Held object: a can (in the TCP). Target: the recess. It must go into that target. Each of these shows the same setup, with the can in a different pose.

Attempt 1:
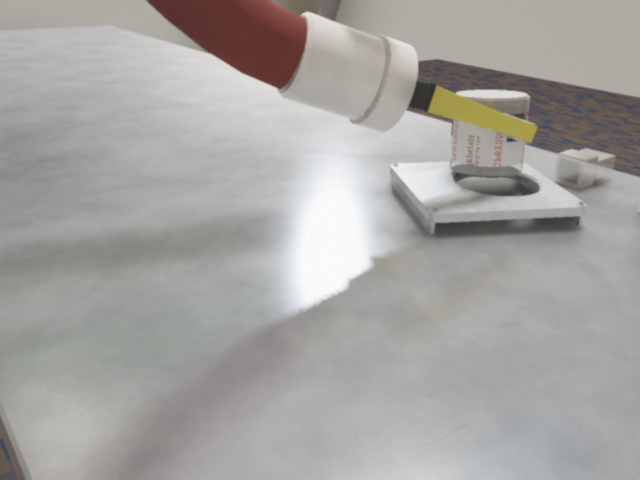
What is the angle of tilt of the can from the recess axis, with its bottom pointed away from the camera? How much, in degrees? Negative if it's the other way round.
-4
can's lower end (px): (485, 169)

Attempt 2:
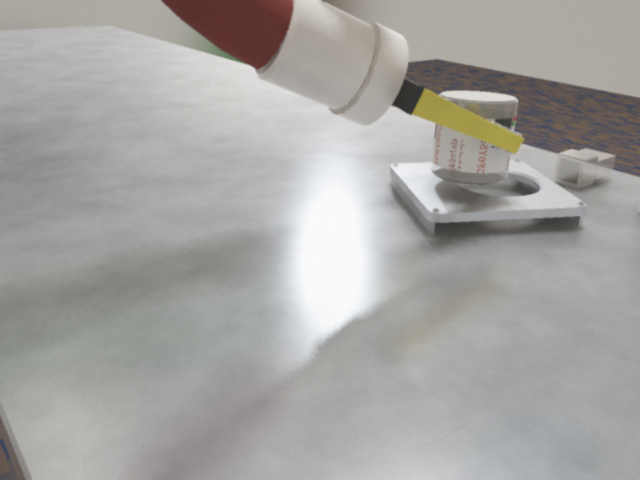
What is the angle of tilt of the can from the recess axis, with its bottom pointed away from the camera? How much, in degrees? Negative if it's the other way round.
-4
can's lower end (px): (468, 175)

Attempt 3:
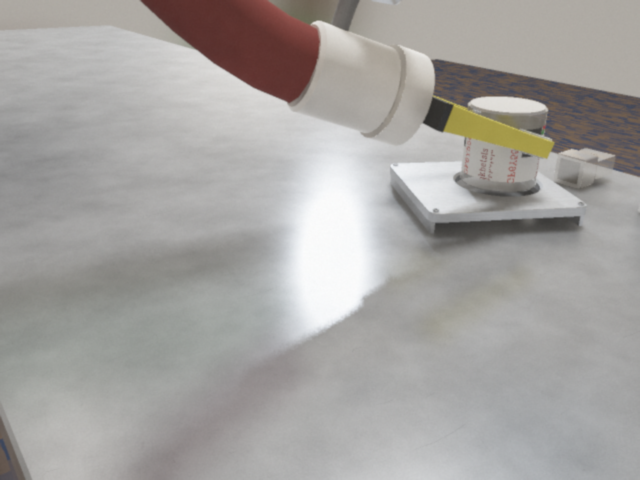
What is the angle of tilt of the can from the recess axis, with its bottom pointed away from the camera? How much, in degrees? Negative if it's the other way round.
0
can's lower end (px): (497, 181)

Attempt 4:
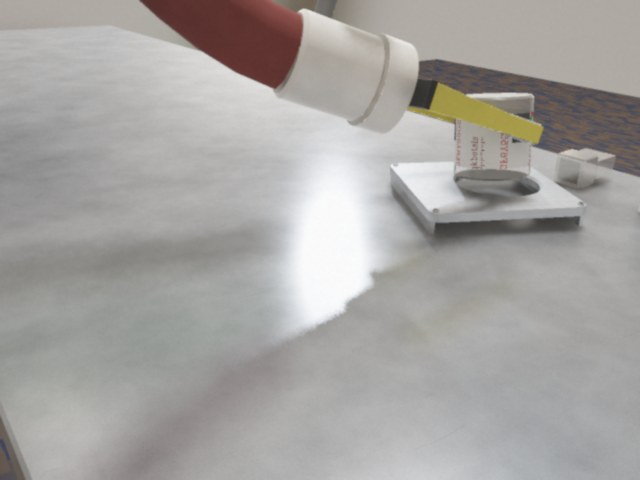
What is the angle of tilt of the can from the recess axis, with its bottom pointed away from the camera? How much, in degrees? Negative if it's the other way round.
-8
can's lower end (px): (491, 174)
